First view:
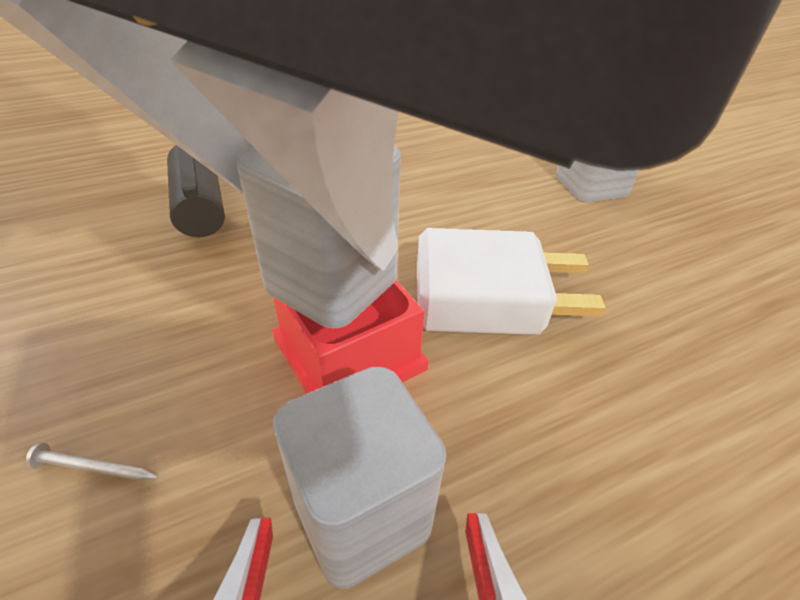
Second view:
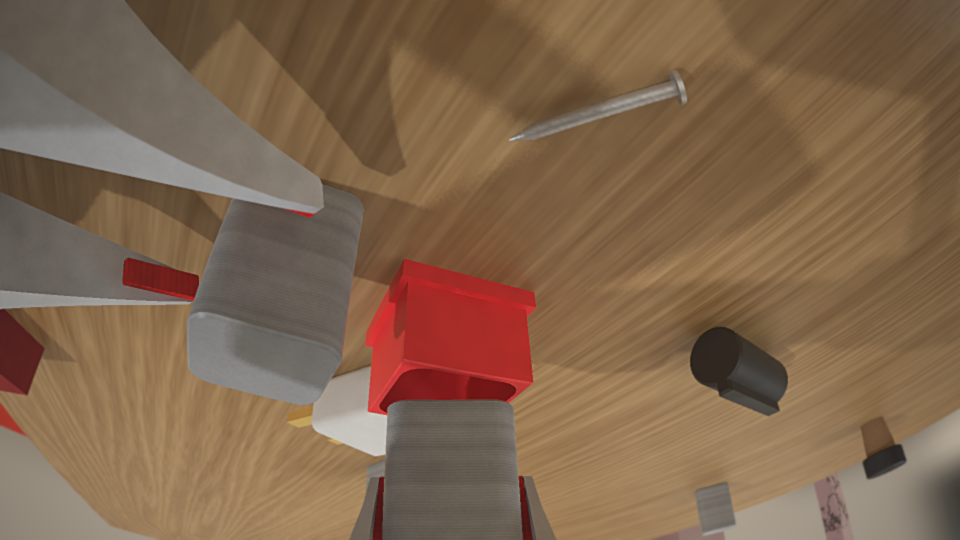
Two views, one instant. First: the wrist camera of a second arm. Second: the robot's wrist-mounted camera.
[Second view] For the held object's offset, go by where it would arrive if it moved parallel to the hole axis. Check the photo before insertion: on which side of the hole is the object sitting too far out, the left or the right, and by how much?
The right, 1 mm

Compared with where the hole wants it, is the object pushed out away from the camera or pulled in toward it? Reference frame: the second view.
Pulled in

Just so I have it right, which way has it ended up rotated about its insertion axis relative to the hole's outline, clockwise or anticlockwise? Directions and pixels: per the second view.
Anticlockwise

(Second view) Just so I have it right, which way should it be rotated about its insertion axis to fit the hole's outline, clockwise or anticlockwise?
Clockwise
